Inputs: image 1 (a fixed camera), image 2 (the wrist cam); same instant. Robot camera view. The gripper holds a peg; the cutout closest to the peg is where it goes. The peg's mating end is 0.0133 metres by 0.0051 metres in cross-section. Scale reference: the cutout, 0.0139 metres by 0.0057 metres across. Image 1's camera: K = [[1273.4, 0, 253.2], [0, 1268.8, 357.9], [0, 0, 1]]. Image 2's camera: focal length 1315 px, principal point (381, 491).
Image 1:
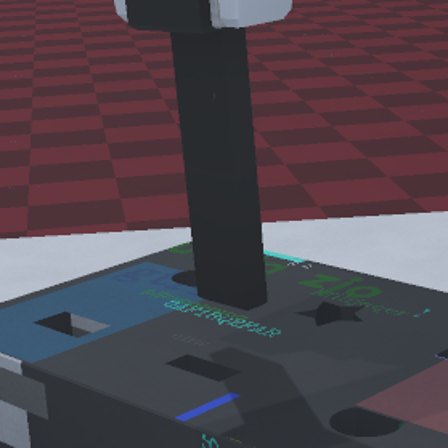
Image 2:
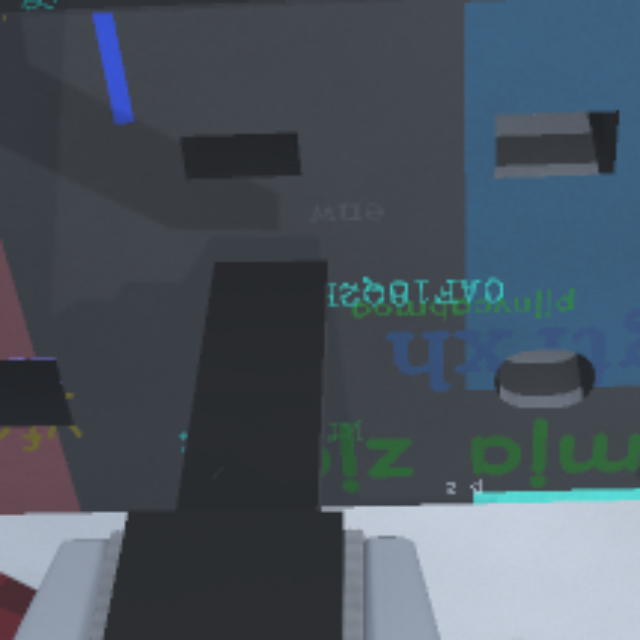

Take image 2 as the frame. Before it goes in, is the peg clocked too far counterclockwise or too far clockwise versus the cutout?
clockwise

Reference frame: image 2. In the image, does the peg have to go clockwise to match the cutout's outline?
No.

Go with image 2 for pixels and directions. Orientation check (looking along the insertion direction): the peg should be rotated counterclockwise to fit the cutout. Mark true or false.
True

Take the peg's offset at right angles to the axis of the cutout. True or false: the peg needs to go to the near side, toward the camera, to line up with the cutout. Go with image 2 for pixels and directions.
True

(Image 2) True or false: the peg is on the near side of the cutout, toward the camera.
False

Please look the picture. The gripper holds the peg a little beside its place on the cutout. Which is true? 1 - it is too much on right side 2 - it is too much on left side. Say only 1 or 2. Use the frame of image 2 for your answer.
1

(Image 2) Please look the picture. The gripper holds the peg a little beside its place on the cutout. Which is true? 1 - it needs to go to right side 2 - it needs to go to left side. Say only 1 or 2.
2

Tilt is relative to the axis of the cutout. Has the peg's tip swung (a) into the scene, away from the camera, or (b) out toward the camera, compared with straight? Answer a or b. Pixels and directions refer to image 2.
a

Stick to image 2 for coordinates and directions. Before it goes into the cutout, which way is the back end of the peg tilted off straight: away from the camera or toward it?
The back end is tilted 2° toward the camera.

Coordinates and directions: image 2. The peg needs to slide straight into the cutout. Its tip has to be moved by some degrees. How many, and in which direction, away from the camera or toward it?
2 degrees, toward the camera.
